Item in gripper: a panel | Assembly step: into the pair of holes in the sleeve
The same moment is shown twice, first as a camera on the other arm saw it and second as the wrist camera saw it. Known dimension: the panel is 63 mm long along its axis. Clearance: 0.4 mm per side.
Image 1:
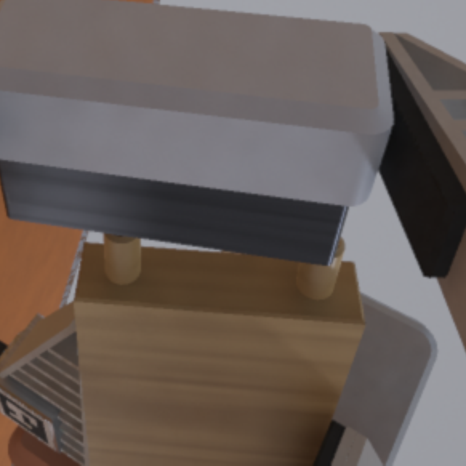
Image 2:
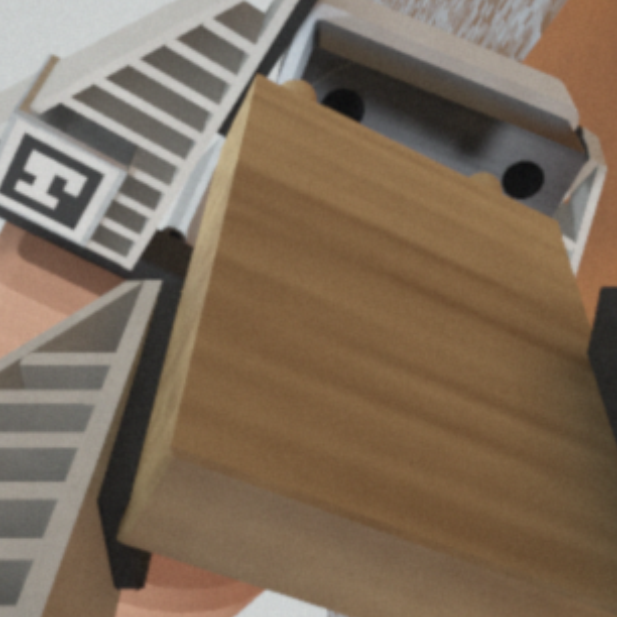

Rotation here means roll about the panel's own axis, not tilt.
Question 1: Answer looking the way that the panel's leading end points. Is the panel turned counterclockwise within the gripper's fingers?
No
